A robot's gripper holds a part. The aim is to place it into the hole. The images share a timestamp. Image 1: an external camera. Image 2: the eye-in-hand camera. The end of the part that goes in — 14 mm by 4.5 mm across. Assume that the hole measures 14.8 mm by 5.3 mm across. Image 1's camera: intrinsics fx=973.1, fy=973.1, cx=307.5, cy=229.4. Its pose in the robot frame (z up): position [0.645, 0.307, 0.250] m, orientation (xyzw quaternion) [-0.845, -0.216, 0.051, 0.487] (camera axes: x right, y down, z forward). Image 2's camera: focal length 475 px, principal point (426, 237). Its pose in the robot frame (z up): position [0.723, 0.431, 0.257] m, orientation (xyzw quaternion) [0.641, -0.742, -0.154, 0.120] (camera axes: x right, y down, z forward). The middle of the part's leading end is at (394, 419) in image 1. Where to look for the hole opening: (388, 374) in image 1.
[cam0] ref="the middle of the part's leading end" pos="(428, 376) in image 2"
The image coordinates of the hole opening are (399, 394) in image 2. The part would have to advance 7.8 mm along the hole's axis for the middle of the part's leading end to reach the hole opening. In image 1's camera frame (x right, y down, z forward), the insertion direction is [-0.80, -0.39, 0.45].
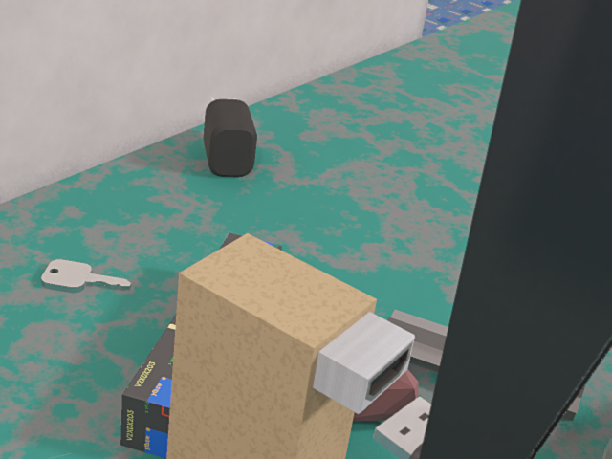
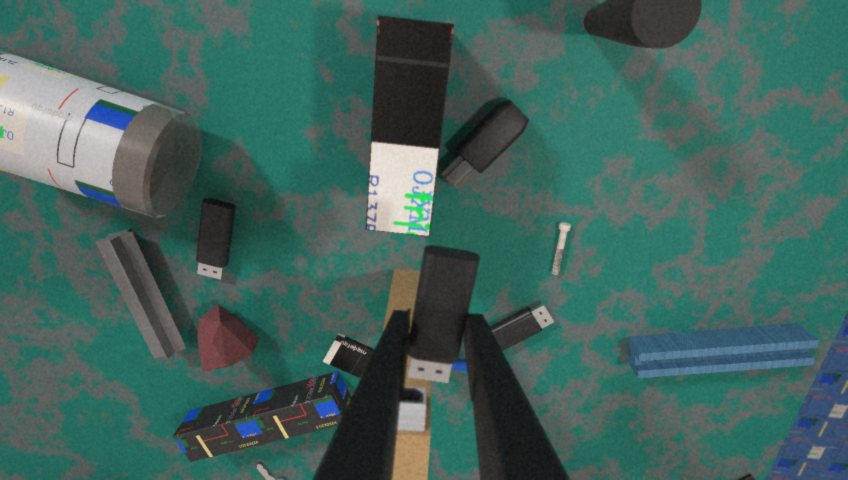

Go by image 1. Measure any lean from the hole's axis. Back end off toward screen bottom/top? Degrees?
Toward screen bottom, 6°
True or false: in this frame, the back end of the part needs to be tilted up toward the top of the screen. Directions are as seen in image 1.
True
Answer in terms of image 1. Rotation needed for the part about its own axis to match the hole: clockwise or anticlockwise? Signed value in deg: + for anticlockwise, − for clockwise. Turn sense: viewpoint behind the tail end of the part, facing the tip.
0
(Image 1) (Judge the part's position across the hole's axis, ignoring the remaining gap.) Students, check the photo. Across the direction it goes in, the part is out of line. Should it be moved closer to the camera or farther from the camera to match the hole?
Farther
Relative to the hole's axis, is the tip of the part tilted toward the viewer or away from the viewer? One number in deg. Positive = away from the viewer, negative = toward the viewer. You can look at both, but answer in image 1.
3
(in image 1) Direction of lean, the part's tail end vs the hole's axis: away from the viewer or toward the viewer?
Toward
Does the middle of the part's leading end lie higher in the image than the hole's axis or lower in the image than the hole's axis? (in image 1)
Lower
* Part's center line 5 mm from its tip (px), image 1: (415, 434)
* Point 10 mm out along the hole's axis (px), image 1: (430, 397)
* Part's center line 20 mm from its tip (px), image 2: (437, 327)
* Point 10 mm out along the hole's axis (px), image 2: (400, 371)
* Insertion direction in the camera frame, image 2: [-0.05, 0.92, 0.38]
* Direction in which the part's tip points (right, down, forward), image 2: [-0.16, 0.93, 0.34]
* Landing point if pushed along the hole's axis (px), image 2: (427, 394)
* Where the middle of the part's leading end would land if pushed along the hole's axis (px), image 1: (361, 400)
